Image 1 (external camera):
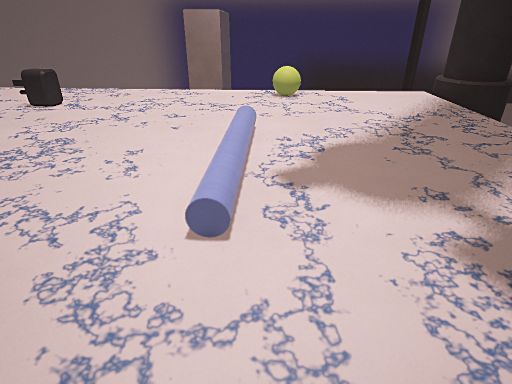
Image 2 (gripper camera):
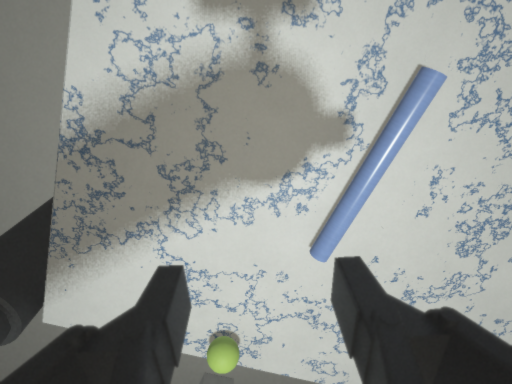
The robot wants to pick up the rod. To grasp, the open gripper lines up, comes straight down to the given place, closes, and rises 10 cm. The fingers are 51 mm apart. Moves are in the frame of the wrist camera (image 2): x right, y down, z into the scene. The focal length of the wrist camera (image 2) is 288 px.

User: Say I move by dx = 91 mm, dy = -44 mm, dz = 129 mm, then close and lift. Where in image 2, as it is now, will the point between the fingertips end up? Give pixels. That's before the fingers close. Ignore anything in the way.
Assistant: [371, 177]

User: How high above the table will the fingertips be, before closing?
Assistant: 15 mm

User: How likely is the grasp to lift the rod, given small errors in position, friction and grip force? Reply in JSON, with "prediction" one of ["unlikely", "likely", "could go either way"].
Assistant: {"prediction": "unlikely"}
